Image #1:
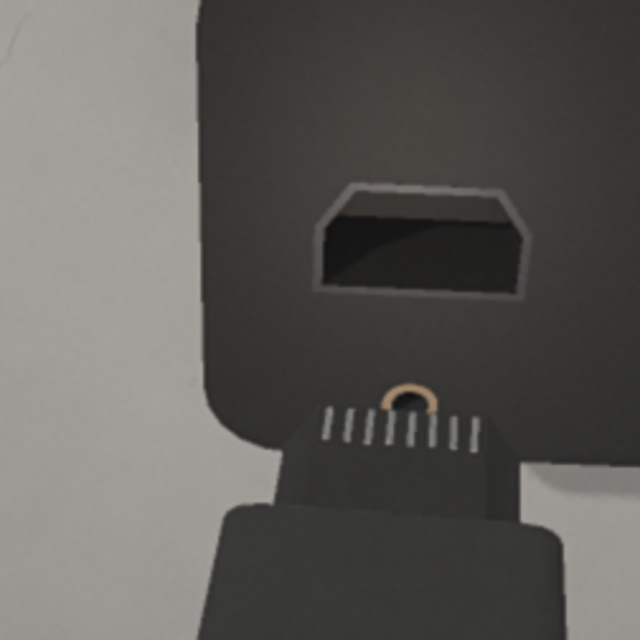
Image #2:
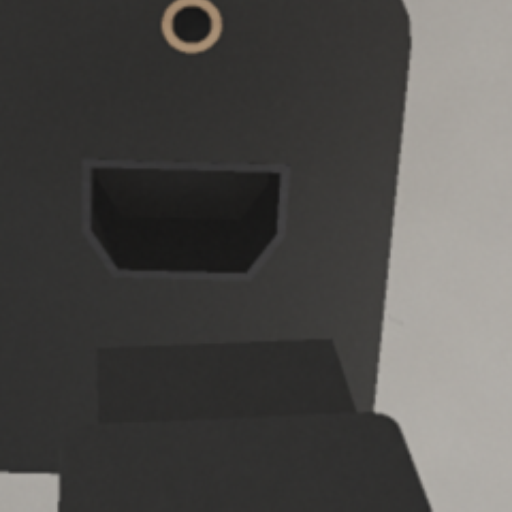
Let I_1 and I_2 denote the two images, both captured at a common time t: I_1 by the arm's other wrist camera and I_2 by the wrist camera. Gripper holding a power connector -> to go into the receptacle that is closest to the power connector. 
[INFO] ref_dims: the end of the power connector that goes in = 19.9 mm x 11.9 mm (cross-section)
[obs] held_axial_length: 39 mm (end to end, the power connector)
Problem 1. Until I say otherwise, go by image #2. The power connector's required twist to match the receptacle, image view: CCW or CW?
CW
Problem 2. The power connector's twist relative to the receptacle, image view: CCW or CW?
CCW
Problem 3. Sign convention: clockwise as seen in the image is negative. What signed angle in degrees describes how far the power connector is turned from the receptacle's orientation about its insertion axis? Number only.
2
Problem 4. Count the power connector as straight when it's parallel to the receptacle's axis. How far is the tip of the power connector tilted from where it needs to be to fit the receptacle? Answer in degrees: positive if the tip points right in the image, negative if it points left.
-4°
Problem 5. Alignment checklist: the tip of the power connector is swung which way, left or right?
left
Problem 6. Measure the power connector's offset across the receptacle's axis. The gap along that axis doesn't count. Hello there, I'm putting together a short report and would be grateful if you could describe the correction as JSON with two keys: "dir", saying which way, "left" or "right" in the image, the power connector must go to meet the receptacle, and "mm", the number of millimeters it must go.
{"dir": "left", "mm": 2.2}
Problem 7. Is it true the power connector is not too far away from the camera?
No
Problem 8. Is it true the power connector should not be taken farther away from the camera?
Yes
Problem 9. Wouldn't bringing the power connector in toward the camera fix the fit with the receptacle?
Yes
